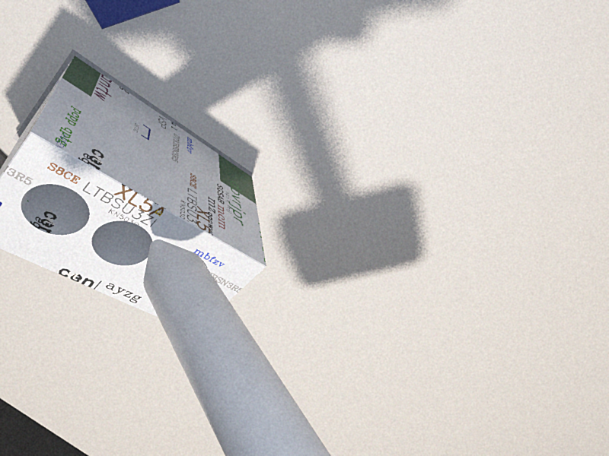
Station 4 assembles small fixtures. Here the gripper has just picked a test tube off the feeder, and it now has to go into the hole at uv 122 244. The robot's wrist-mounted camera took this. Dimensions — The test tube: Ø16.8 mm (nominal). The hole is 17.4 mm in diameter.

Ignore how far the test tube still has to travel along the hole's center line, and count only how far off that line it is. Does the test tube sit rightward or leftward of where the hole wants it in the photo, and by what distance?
Rightward, 9.6 mm
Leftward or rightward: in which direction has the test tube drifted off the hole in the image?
Rightward
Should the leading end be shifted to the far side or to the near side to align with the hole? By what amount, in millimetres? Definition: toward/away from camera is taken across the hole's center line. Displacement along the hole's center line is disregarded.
far side, 5.3 mm
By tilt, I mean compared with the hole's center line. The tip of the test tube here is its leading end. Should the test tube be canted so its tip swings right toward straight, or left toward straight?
Right
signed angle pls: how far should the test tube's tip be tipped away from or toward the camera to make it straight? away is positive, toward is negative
-7°
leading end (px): (157, 245)
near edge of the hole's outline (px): (125, 221)
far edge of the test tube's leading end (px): (156, 251)
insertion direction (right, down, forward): [-0.16, -0.61, 0.77]
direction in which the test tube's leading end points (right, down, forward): [-0.51, -0.53, 0.68]
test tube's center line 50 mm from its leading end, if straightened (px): (141, 395)
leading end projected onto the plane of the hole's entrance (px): (158, 234)
